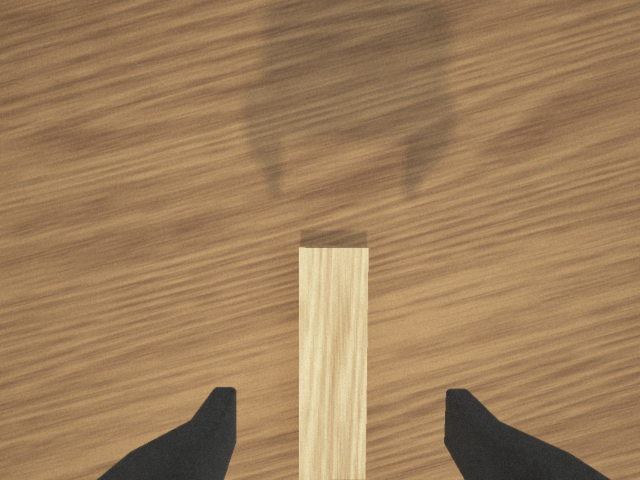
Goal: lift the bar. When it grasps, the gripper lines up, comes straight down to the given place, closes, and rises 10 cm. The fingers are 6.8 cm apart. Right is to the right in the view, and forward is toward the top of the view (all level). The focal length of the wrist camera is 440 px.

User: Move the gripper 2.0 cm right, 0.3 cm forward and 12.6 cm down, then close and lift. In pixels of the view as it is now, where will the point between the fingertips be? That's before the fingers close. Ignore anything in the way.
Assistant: [360, 312]

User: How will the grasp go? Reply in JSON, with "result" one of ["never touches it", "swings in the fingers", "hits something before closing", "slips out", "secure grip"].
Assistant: {"result": "hits something before closing"}

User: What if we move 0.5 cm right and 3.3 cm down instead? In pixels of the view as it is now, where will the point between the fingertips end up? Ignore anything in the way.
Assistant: [348, 377]

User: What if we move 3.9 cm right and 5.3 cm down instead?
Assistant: [419, 359]
